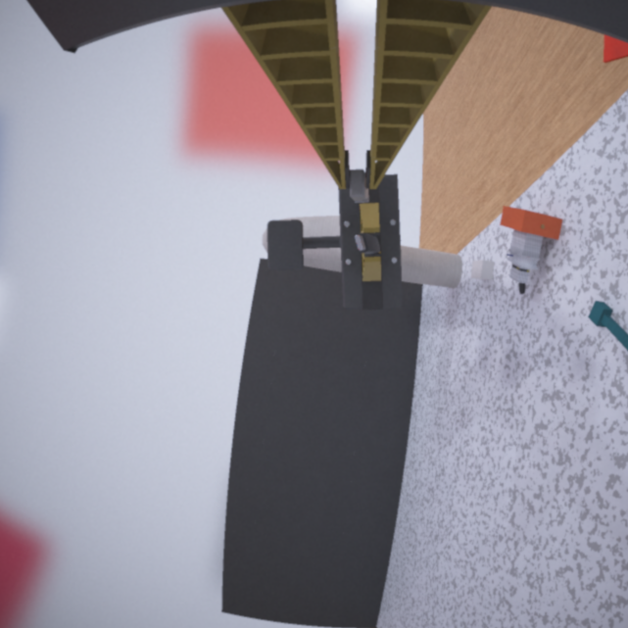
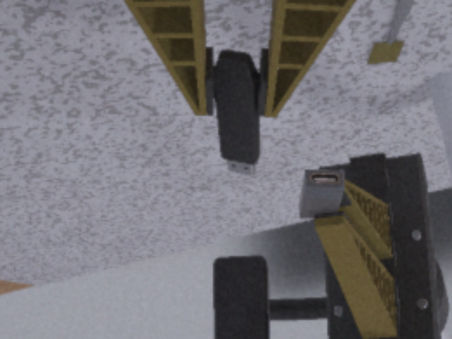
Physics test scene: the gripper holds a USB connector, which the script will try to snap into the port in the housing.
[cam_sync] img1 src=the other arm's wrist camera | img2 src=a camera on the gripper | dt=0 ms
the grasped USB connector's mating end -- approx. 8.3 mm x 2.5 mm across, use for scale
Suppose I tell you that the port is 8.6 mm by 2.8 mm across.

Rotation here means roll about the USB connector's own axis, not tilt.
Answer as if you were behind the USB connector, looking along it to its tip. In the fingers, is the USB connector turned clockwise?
yes
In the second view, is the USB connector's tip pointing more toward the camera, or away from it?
away
